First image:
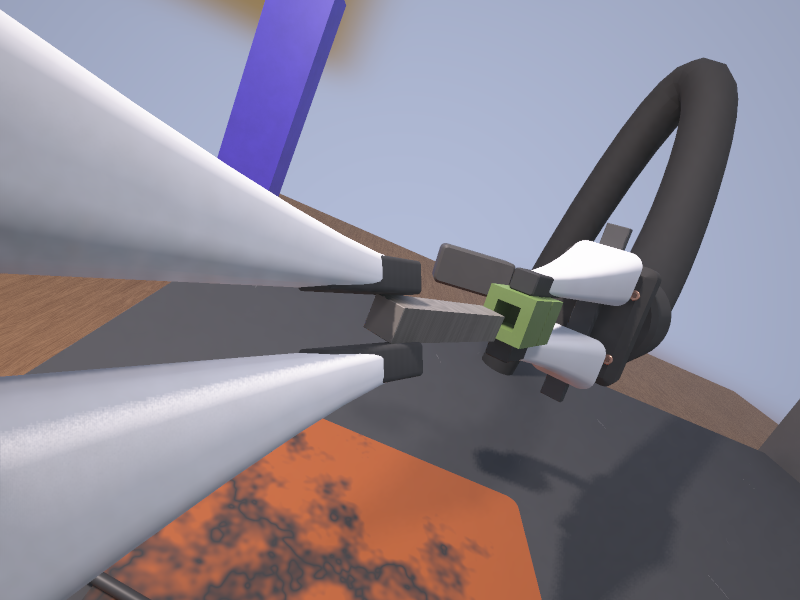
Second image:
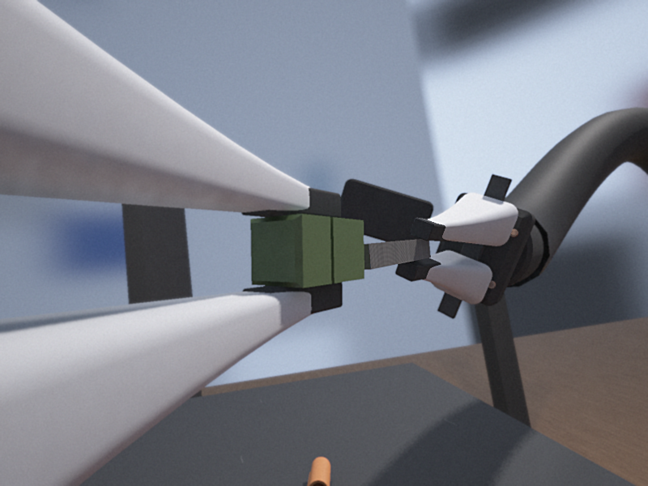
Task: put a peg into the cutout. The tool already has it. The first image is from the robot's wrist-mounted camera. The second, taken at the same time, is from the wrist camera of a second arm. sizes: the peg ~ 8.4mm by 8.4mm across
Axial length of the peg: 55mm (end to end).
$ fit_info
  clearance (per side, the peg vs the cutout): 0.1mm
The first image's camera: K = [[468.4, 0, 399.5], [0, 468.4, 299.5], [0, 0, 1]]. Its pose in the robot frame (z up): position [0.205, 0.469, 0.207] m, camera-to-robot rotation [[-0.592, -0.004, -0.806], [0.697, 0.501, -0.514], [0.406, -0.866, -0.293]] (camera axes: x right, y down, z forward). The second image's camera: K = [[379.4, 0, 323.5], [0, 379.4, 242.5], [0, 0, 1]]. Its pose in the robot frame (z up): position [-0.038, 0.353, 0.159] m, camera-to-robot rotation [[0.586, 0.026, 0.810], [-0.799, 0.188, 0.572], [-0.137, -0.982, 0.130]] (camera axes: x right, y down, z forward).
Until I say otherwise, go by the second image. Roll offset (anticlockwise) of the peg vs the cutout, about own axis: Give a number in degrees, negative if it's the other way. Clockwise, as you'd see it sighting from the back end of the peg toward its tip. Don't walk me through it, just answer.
-3
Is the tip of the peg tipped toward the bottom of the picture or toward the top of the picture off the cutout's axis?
down
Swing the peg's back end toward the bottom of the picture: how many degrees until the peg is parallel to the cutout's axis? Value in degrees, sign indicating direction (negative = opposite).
3
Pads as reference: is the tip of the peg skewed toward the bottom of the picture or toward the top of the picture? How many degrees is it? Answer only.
down, 2°
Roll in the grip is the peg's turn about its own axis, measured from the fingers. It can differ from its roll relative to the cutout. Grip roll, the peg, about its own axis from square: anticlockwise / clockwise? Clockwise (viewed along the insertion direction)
clockwise
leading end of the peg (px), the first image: x=488, y=323
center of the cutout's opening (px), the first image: x=504, y=315
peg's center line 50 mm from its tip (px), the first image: x=397, y=318
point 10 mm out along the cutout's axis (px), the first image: x=492, y=315
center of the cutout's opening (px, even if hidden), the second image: x=339, y=250
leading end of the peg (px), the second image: x=358, y=257
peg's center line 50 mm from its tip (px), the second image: x=416, y=249
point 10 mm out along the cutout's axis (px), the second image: x=356, y=249
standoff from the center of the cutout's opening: 11.6 mm
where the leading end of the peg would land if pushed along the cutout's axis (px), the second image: x=338, y=258
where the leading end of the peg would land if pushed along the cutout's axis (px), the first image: x=503, y=322
